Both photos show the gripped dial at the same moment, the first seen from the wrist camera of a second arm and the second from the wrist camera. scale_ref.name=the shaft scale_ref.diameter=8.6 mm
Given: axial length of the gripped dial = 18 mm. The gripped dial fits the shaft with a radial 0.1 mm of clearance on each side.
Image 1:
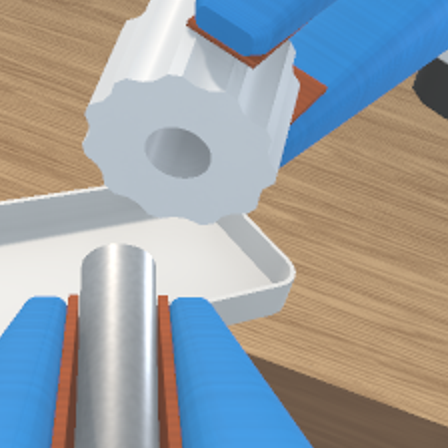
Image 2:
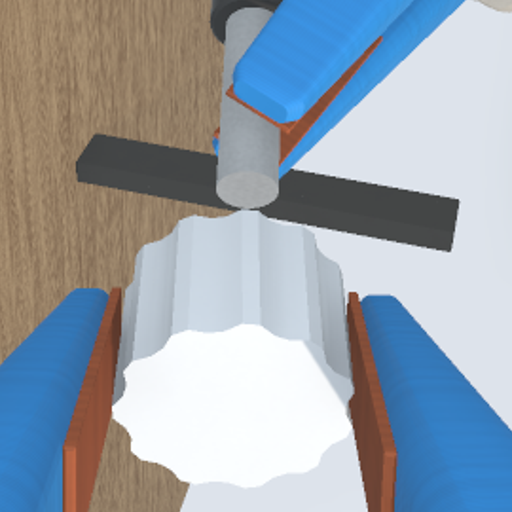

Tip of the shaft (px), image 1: (118, 268)
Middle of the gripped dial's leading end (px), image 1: (177, 153)
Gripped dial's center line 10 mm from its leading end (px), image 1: (195, 103)
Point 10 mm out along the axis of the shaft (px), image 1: (119, 203)
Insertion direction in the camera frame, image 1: [0.02, 0.69, -0.72]
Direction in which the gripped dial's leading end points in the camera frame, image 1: [-0.25, 0.65, -0.72]
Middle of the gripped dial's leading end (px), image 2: (235, 293)
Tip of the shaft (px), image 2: (247, 190)
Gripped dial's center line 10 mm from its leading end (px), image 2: (234, 355)
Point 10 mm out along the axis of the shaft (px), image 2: (245, 252)
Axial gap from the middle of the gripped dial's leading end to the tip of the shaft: 20.9 mm
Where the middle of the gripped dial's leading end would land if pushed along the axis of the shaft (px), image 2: (241, 155)
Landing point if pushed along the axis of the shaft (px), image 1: (182, 281)
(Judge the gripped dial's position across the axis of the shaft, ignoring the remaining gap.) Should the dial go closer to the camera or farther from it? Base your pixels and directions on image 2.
Farther
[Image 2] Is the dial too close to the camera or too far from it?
Too close
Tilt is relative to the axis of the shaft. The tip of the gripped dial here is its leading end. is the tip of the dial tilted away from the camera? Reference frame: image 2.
yes
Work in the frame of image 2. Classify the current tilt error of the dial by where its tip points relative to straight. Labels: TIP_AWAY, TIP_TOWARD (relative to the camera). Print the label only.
TIP_AWAY
